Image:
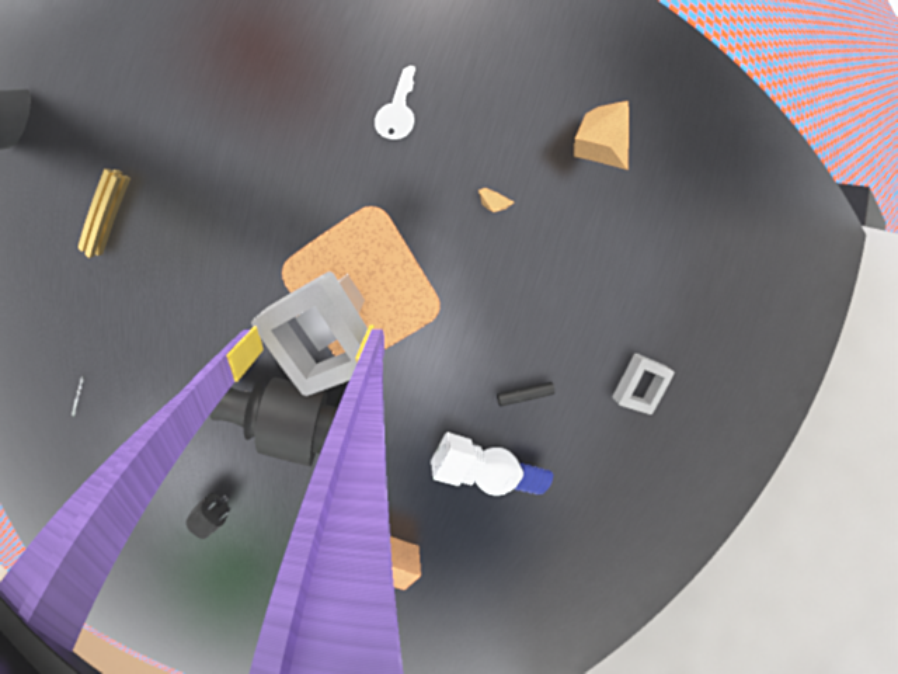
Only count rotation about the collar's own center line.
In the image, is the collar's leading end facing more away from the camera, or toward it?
away
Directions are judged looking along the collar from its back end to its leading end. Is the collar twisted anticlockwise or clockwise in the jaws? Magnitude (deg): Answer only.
anticlockwise, 26°
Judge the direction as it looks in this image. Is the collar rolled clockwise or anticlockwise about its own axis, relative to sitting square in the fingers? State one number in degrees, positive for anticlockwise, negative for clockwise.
26
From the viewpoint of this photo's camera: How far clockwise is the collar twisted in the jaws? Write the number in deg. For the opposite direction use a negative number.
-26
